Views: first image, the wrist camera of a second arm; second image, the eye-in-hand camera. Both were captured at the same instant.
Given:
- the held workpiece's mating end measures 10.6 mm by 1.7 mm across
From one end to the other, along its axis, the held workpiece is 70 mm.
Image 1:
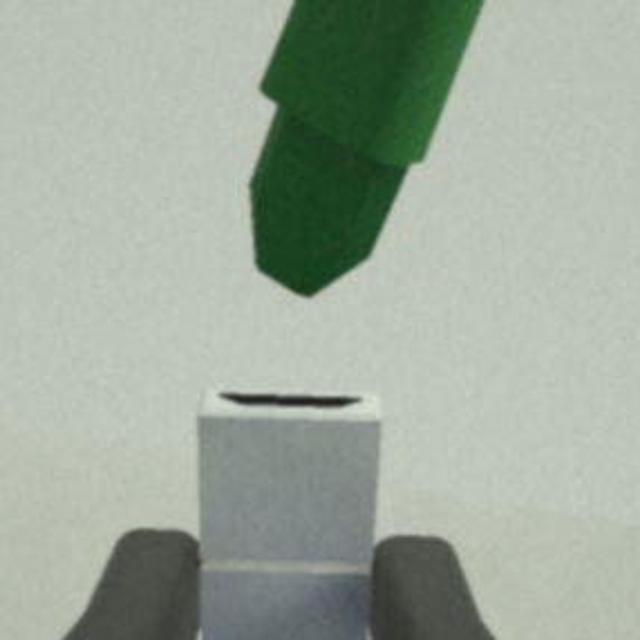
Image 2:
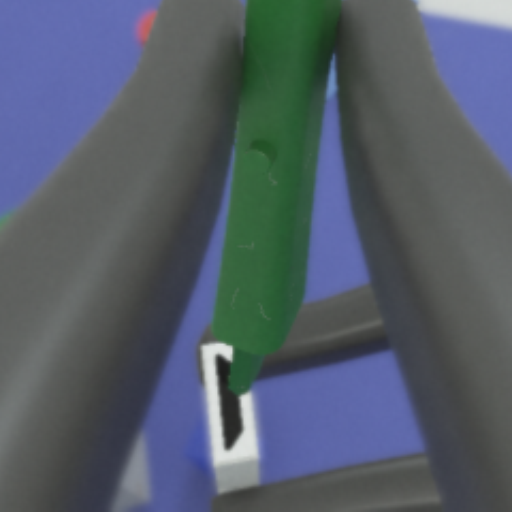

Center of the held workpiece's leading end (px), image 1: (279, 281)
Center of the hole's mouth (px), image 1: (290, 400)
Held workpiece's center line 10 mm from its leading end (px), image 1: (330, 152)
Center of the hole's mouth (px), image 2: (229, 400)
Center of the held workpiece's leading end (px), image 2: (251, 379)
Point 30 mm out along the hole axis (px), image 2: (221, 313)
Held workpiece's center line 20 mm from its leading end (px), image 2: (265, 256)
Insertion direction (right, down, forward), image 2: [-0.09, 0.57, 0.81]
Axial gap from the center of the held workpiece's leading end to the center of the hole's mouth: 10.2 mm
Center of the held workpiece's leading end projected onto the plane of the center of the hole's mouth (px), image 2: (252, 404)
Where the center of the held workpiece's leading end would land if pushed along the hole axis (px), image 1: (277, 412)
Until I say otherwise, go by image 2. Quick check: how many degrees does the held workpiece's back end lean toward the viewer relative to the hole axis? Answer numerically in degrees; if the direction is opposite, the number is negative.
-20
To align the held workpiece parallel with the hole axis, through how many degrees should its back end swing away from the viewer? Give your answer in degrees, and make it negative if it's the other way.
-20
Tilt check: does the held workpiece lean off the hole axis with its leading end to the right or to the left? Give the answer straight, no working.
Left
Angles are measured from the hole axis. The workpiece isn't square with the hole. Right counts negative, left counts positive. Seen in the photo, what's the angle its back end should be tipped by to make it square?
6°
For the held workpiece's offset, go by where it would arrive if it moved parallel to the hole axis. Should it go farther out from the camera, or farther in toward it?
Farther out from the camera, 0.9 mm.
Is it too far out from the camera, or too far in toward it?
Too far in toward the camera, 0.9 mm.
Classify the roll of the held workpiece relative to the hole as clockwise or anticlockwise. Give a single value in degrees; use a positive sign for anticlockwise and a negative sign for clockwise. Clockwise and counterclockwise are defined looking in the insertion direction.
-29
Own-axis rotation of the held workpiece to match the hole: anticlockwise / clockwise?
Anticlockwise
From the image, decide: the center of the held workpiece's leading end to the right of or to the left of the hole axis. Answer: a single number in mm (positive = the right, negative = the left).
2.6
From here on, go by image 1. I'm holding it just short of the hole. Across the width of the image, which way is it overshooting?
To the left.
